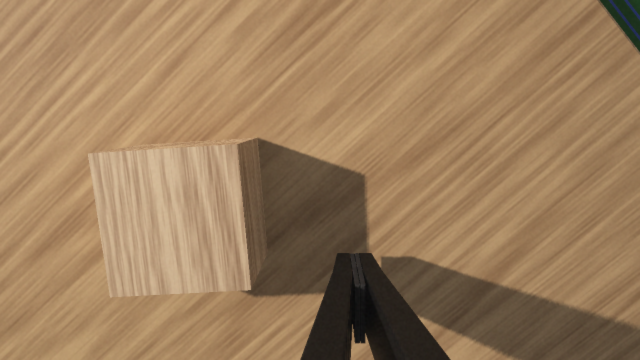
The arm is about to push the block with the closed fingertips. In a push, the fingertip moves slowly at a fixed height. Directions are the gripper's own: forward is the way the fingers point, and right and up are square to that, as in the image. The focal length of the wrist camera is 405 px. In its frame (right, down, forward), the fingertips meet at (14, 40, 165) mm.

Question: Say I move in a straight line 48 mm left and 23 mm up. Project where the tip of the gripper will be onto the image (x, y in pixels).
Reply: (233, 223)

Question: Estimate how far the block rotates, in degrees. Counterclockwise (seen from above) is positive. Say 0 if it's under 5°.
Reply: 0
